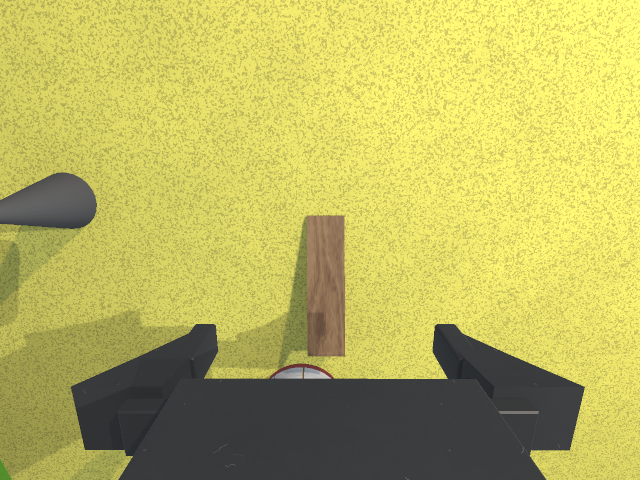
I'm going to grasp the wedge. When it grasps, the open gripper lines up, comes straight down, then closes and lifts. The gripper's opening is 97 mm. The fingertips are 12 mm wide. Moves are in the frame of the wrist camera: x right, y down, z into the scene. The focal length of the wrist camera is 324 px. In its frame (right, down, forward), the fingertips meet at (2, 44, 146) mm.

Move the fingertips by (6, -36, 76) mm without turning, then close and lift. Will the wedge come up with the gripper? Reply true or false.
false

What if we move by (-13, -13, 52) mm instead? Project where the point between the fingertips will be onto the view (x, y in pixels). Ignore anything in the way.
(303, 290)

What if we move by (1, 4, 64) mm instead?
(325, 314)

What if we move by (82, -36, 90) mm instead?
(436, 250)

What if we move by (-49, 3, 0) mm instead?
(217, 344)
